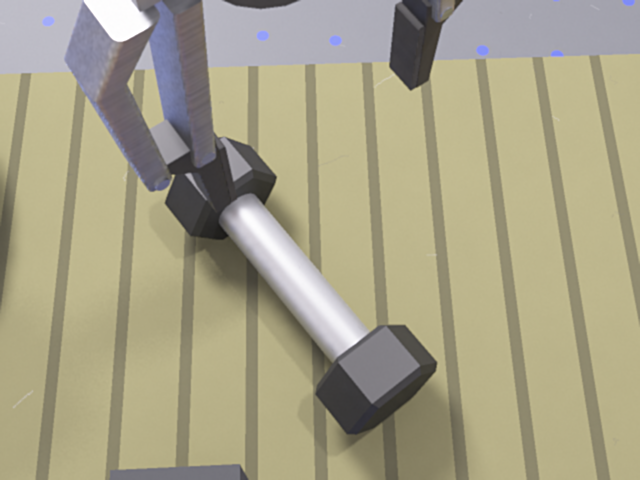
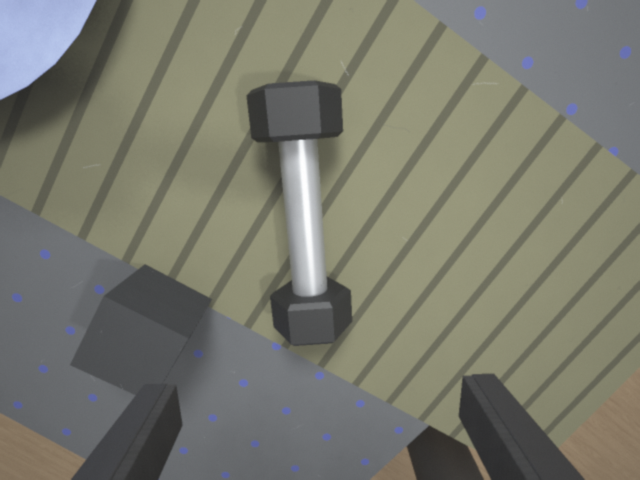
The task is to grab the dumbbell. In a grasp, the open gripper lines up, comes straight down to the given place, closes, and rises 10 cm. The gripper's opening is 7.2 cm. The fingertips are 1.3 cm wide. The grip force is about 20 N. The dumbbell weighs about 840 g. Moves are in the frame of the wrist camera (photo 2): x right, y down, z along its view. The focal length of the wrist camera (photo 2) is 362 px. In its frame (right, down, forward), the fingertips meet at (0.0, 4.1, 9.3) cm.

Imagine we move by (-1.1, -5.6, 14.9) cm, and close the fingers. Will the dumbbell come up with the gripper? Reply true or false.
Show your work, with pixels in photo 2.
Open fingertips: (249, 219) and (357, 217)
Their height above the table: 1.9 cm
Way in: clear.
The fingers overlap it by 1.7 cm from their tips.
Width at the pads: 2.4 cm
Once gripped, the pads press on it head-on.
Weight: about 840 g
Center of mass: (304, 218), 0.1 cm horizontally from the middle of where it's gripped
The pads can hold that.
Answer: true

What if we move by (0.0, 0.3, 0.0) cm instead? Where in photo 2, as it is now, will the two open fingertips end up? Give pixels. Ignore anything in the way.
(180, 414) and (459, 405)

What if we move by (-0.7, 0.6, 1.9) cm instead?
(181, 395) and (414, 388)

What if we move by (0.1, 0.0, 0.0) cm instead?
(185, 404) and (464, 395)

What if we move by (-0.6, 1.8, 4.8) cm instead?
(213, 393) and (397, 388)
